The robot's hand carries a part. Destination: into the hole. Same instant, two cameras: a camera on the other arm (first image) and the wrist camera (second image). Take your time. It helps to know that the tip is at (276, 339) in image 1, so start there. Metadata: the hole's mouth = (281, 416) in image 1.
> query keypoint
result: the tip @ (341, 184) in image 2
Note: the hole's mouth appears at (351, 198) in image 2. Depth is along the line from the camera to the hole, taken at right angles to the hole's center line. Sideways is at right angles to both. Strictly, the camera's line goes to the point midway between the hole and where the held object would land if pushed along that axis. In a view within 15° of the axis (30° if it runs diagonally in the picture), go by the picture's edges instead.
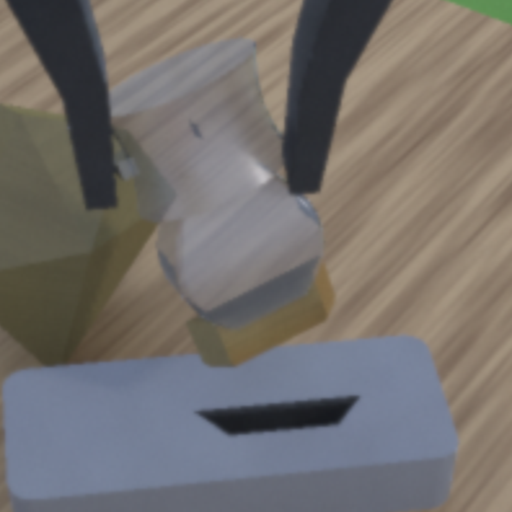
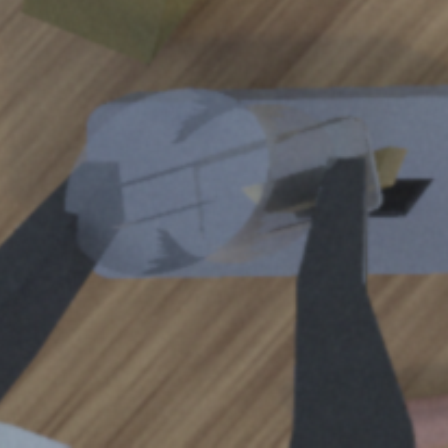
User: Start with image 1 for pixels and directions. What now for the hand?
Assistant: Swing the part's back end 20° right and 13° towards the camera, pivoting on its tip. Twist it 15° clockwise, as seen from its back end. Shift the part 1.4 mm right and 6.9 mm towards the camera. Then push it straight in.
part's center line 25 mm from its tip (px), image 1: (234, 231)
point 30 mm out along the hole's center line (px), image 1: (284, 307)
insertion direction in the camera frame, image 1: [-0.04, 0.64, 0.77]
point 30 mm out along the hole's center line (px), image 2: (332, 247)
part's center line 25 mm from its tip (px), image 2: (278, 182)
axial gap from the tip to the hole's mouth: 15.3 mm
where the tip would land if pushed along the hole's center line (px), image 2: (349, 164)
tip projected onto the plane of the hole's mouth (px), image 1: (275, 392)
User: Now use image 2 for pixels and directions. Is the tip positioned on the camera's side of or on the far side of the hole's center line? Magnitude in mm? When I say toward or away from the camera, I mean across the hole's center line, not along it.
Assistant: 6.4 mm to the camera's side
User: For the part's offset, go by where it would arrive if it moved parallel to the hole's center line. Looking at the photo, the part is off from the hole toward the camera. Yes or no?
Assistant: Yes
